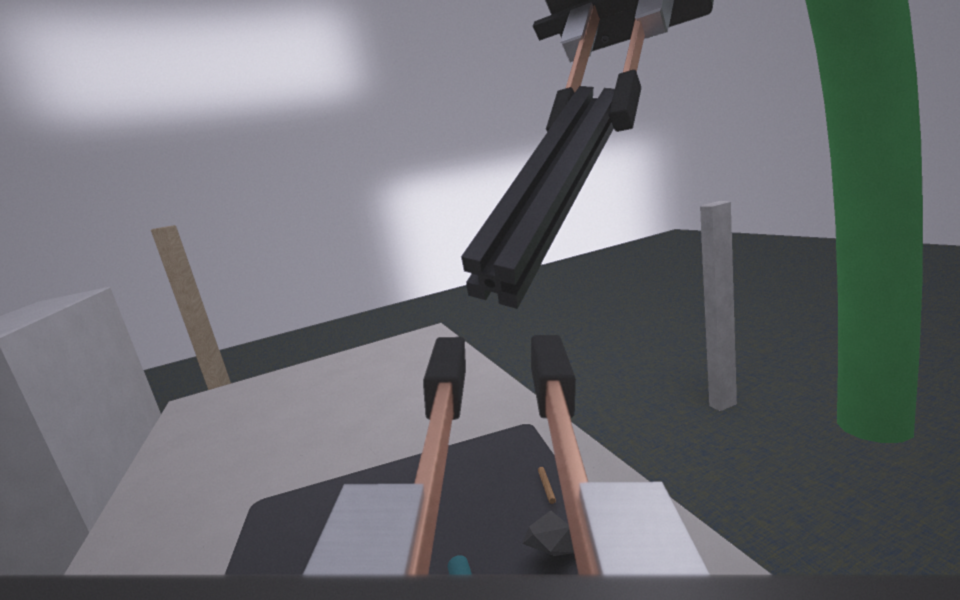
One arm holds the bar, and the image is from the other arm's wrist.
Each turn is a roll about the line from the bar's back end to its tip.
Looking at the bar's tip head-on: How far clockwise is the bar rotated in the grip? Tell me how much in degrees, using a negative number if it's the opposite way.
19
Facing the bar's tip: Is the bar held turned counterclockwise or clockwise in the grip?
Clockwise
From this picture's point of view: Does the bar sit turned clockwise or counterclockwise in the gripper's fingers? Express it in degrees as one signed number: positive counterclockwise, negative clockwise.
-19
